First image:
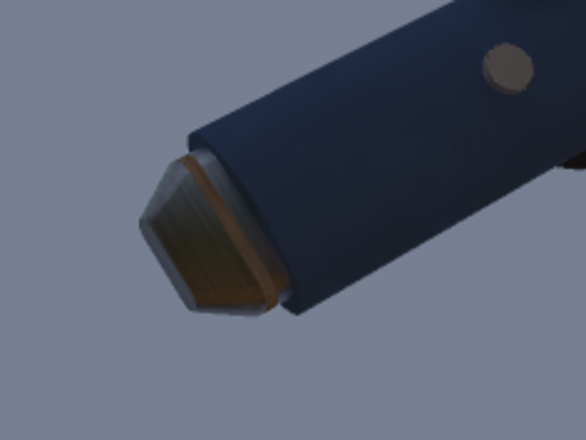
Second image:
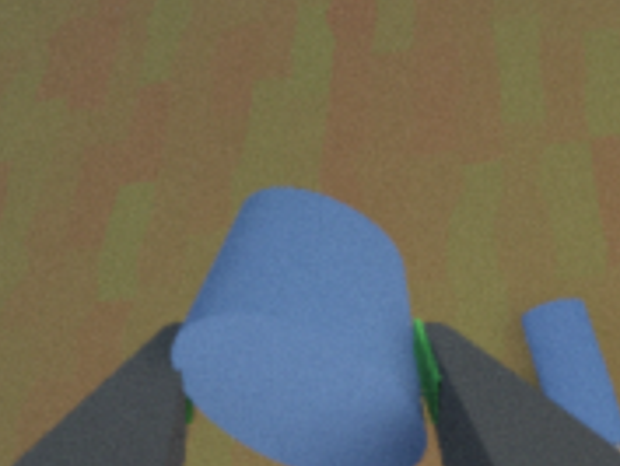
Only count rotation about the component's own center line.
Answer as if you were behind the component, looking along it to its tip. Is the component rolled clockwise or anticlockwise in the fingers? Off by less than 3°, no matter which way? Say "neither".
clockwise

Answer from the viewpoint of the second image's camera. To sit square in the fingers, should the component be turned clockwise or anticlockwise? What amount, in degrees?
anticlockwise, 26°
